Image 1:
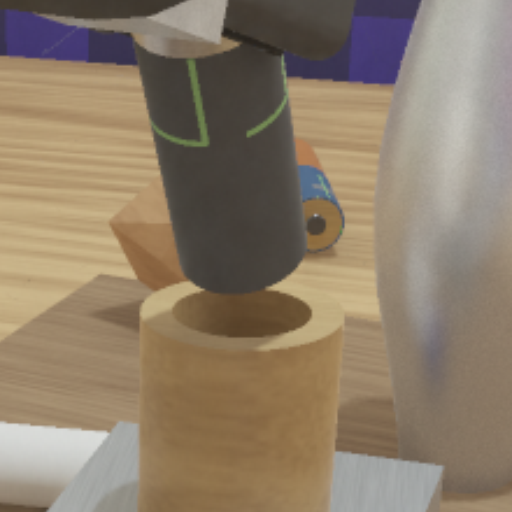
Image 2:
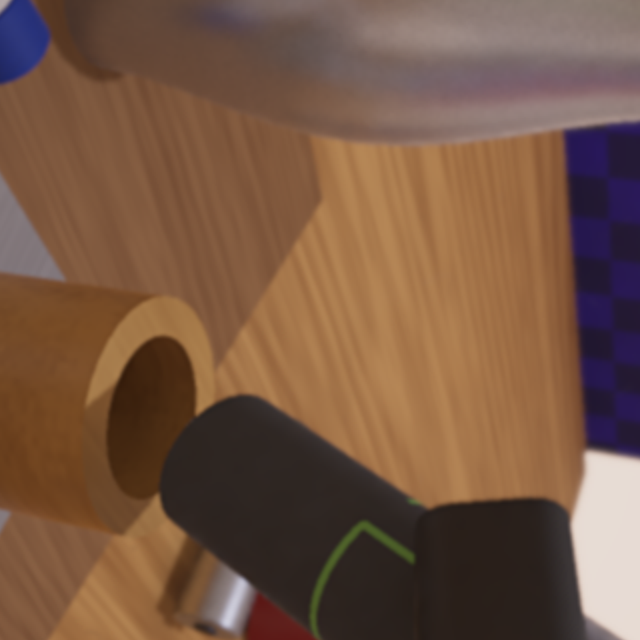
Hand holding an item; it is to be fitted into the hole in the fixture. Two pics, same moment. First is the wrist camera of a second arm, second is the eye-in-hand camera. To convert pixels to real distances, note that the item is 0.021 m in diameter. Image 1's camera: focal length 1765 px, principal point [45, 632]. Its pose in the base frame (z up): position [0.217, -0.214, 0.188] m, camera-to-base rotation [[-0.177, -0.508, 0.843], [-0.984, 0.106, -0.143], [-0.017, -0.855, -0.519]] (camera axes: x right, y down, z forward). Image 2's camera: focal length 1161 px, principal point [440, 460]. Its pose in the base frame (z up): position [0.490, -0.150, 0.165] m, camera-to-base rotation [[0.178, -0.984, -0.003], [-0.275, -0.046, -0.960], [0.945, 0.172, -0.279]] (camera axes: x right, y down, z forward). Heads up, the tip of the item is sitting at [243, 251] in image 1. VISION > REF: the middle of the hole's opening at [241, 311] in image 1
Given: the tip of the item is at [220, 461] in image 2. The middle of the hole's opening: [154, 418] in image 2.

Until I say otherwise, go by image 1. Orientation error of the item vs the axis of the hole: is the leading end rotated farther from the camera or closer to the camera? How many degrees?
farther, 23°

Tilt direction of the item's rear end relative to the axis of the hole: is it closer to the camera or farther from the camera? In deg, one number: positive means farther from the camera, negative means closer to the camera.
-23

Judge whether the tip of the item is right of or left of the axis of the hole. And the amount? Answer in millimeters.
left, 0.2 mm

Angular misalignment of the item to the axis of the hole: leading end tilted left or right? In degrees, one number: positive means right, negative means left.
9

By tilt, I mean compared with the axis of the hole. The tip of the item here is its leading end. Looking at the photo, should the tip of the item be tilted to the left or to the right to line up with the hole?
To the left.

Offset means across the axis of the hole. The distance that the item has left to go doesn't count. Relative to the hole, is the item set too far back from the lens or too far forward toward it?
Too far forward toward the lens, 4.4 mm.

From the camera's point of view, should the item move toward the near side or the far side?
Toward the far side.
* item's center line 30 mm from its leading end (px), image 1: [217, 99]
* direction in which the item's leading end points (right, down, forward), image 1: [0.22, 0.58, 0.78]
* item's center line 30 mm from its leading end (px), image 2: [374, 574]
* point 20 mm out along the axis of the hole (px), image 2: [283, 441]
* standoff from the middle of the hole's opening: 12.1 mm
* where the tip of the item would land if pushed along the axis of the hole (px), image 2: [143, 446]
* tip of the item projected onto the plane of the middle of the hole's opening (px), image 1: [240, 321]

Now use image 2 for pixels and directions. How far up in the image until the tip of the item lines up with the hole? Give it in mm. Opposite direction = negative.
4.2

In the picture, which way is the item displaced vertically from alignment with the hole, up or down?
Down
